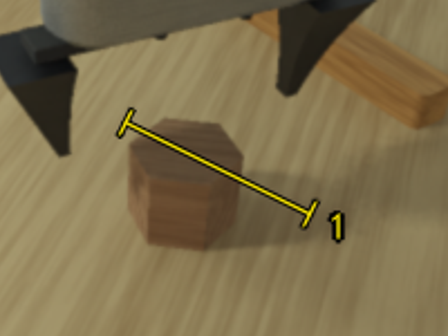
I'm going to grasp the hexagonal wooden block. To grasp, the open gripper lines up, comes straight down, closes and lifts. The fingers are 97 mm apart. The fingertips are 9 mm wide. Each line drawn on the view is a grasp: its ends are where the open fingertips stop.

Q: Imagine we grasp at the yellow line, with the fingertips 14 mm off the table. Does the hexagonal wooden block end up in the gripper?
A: No
